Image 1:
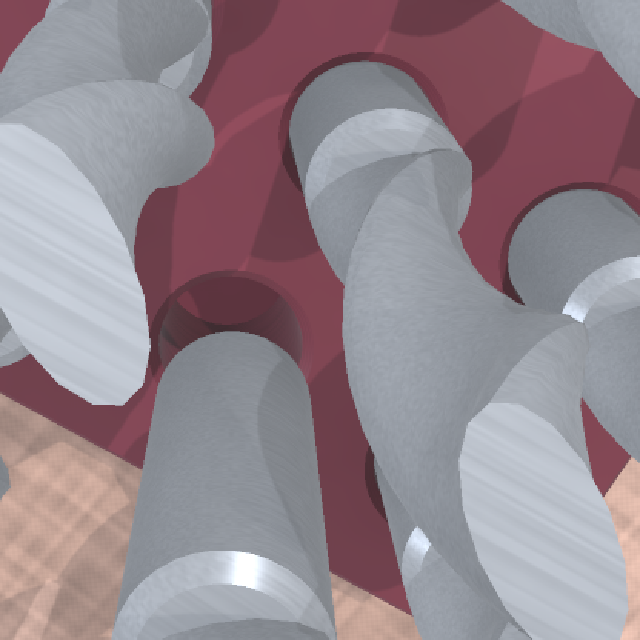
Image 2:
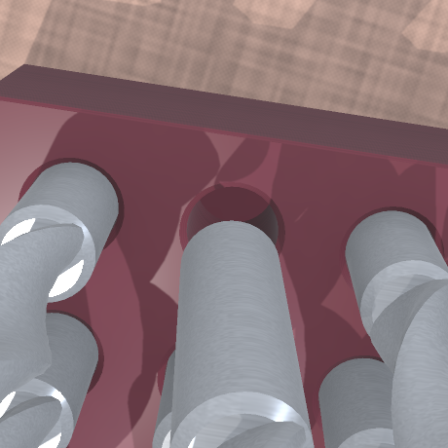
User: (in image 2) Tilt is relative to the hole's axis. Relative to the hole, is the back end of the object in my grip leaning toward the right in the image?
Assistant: Yes
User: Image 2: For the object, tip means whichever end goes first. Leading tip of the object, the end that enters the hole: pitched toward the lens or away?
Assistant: Toward the lens
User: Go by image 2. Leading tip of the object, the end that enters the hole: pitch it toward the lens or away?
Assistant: Away
